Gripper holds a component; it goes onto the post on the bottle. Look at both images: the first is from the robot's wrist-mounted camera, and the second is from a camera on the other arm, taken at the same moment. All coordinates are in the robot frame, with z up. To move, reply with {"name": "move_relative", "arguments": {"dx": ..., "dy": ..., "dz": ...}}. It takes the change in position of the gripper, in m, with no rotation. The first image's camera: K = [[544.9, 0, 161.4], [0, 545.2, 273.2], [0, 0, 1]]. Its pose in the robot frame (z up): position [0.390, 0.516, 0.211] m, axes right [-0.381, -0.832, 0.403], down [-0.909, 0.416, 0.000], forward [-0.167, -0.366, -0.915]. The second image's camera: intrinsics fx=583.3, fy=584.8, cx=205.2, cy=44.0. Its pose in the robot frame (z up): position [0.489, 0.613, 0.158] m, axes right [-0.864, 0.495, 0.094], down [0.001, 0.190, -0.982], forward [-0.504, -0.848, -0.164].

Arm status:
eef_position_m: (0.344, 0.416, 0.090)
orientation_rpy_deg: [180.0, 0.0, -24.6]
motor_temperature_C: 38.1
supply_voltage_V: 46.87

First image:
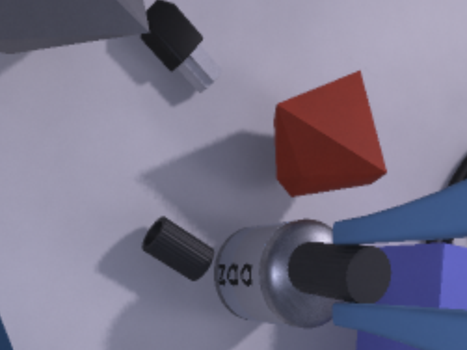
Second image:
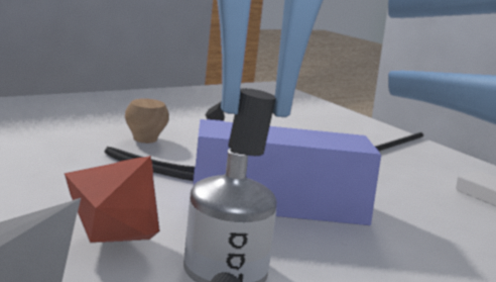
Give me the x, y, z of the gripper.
(0.344, 0.416, 0.090)

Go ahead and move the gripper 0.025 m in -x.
{"name": "move_relative", "arguments": {"dx": -0.025, "dy": 0.000, "dz": 0.000}}
